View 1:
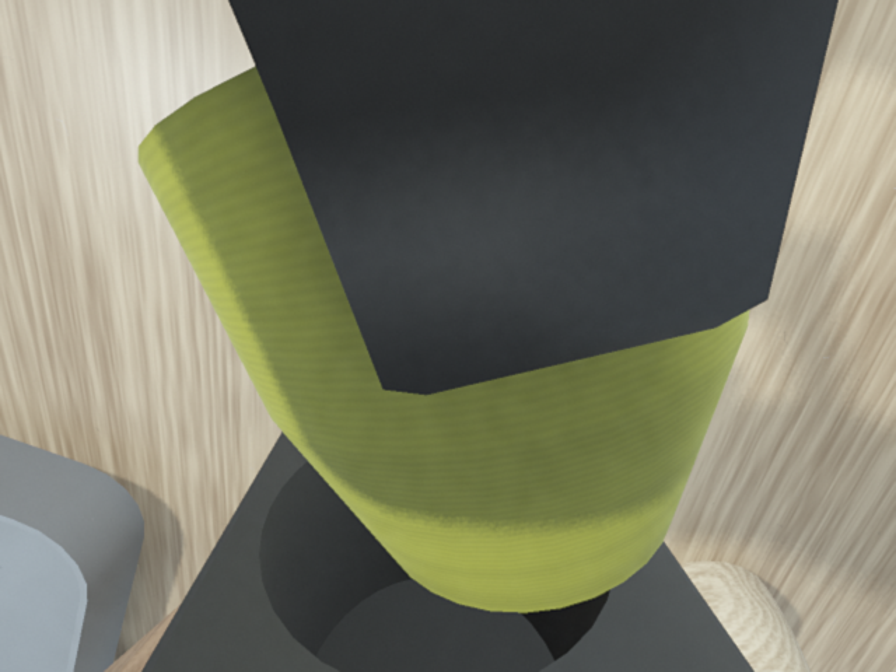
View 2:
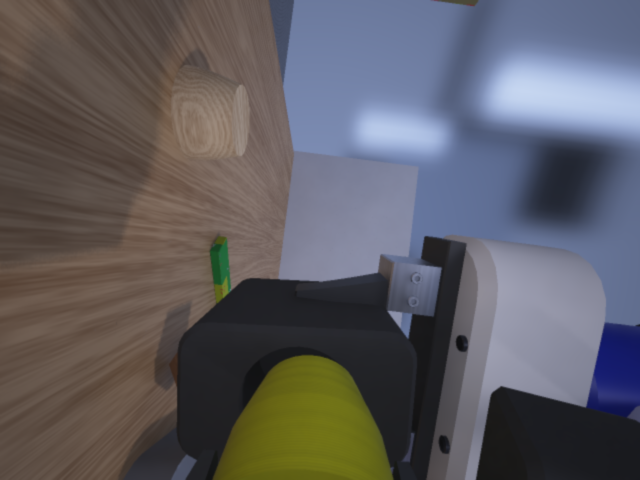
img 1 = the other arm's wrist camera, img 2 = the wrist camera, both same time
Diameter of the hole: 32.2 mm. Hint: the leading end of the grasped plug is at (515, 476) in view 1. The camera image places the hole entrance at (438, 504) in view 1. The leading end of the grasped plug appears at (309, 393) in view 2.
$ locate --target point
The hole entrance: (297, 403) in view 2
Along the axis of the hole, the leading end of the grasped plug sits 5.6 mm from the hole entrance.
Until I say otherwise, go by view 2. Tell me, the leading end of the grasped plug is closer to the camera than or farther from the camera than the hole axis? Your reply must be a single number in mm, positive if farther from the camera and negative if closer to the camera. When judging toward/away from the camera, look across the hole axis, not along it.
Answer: -7

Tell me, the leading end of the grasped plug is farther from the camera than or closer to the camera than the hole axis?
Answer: Closer

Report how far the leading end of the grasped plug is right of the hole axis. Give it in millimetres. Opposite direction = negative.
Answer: 3

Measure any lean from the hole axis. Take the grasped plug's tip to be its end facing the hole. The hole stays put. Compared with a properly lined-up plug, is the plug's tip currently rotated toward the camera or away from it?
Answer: The tip is rotated 14° toward the camera.

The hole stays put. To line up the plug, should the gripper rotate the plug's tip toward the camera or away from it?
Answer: Rotate the tip 14° away from the camera.

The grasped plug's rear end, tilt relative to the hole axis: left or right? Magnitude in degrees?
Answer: 0°
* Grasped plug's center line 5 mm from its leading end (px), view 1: (505, 427)
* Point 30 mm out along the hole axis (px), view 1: (445, 173)
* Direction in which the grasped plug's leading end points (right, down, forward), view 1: [0.23, 0.92, 0.32]
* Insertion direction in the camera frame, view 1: [-0.02, 0.94, 0.33]
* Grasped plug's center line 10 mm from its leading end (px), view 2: (307, 431)
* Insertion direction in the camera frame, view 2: [0.00, -0.09, 1.00]
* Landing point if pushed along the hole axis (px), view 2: (309, 381)
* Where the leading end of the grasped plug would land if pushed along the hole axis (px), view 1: (511, 527)
